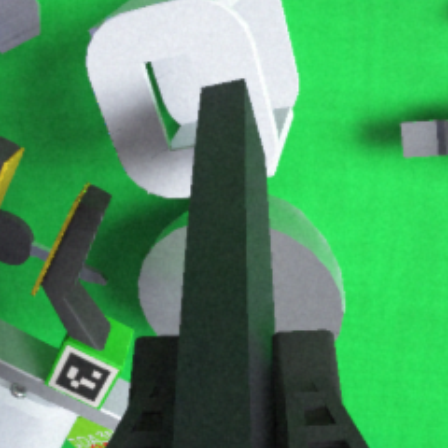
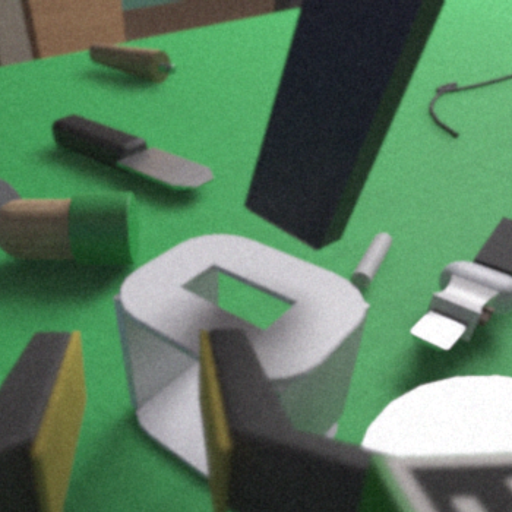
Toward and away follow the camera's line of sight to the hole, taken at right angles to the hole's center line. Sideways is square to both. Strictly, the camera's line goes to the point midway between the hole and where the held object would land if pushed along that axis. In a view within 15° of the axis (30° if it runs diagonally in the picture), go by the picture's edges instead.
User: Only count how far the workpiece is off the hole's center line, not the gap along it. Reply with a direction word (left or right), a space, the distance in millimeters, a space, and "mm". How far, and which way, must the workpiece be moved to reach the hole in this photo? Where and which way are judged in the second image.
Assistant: left 10.2 mm
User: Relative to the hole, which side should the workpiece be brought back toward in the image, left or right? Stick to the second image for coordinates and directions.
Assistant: Left
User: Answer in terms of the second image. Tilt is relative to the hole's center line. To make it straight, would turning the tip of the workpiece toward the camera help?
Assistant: No
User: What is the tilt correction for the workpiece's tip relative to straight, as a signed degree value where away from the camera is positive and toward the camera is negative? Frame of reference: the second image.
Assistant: +3°
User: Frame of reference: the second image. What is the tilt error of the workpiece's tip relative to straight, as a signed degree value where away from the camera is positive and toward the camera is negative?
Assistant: -3°
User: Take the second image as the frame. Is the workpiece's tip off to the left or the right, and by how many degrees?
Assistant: The left, 13°
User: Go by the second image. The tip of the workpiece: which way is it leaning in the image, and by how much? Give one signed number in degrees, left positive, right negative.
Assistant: 13°
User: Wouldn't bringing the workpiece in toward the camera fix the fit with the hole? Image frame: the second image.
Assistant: Yes
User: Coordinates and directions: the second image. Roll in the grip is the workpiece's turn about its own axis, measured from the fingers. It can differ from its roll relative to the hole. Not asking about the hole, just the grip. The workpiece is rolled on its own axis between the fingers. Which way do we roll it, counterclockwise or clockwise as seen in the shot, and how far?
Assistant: Clockwise, 12°
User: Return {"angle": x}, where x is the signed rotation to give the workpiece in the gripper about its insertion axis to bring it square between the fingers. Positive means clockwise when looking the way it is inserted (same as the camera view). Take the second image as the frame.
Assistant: {"angle": 12}
